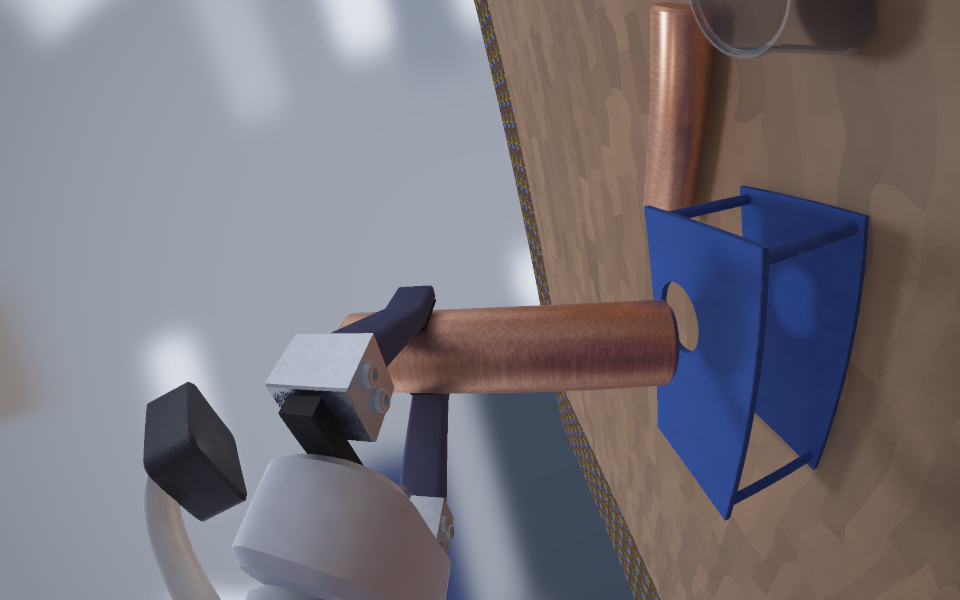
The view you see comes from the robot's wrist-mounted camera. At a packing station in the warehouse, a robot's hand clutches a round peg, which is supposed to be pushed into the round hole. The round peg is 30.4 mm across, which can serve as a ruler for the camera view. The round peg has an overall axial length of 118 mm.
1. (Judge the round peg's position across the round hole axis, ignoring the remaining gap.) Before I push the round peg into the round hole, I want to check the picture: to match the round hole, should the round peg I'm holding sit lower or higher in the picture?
higher
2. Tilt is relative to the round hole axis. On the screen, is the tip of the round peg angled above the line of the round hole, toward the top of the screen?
No
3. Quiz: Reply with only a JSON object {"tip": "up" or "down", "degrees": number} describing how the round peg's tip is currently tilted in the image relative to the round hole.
{"tip": "down", "degrees": 14}
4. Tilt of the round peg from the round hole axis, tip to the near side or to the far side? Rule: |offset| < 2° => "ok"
near side
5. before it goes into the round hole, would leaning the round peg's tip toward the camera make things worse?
yes
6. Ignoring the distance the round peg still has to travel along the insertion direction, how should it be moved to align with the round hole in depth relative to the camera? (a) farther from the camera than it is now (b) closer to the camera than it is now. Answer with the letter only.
a
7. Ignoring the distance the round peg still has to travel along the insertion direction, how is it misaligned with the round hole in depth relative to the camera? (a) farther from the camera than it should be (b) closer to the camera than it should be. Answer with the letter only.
b
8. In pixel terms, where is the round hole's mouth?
[678, 317]
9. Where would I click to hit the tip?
[668, 341]
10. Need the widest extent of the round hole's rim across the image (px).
74 px
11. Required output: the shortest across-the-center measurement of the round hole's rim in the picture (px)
32 px
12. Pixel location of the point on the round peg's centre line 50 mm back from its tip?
[528, 349]
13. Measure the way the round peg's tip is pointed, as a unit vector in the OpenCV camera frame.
[0.99, -0.05, -0.14]
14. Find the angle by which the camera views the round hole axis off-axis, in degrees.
64°
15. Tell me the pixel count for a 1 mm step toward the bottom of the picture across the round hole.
2.4
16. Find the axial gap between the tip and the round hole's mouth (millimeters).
16.4 mm
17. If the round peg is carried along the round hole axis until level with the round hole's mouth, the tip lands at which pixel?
[705, 328]
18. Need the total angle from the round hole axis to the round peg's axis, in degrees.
16°
